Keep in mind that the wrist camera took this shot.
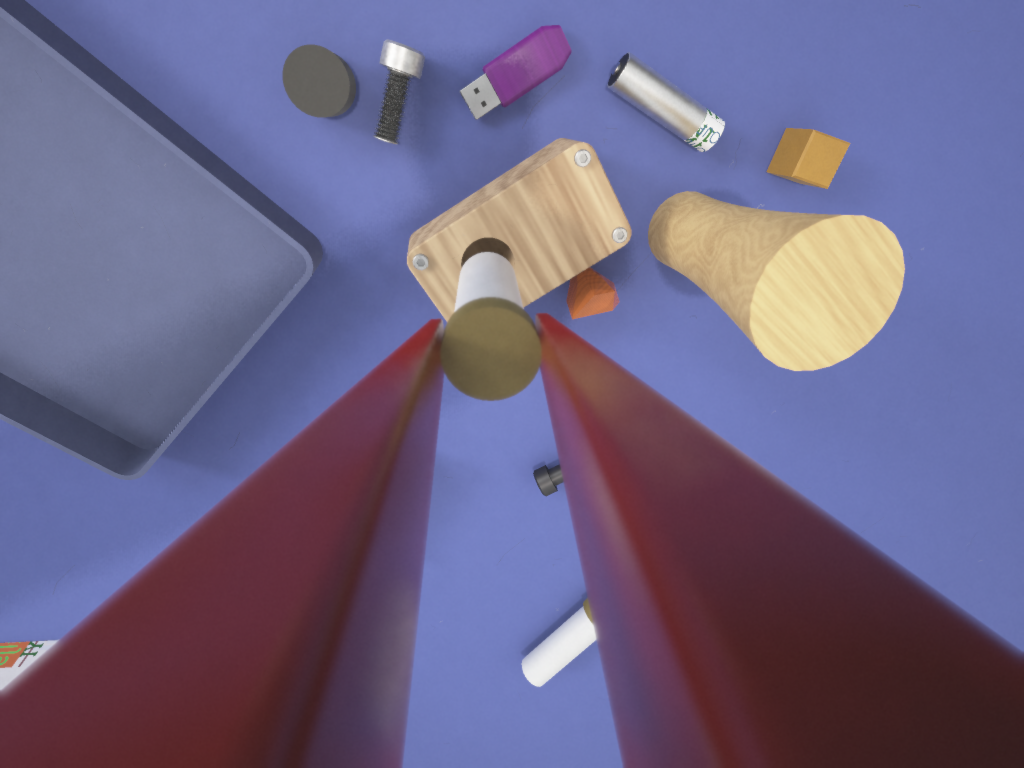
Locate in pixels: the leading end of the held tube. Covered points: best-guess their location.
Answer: [487, 279]
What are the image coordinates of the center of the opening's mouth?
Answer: [488, 264]
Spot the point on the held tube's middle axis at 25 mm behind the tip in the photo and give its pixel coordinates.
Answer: [488, 299]
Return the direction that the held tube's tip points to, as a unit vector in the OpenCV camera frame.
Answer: [-0.05, -0.42, 0.91]
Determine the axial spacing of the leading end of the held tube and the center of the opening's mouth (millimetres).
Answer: 23
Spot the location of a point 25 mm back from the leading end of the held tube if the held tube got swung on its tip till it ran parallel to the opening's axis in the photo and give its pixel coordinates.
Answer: [495, 301]
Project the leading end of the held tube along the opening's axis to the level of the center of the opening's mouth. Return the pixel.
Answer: [481, 263]
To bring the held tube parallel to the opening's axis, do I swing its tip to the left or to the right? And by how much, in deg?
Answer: 4° left
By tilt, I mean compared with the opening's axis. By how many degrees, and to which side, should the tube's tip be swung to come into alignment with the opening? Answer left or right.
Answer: 4 degrees, left
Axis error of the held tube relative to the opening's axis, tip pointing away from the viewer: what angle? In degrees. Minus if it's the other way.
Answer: 3
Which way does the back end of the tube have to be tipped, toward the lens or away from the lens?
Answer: Away from the lens
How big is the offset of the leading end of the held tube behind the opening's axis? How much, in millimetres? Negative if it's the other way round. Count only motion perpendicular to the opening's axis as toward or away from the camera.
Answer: -1
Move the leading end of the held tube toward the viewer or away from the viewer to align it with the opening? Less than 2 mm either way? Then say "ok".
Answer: ok
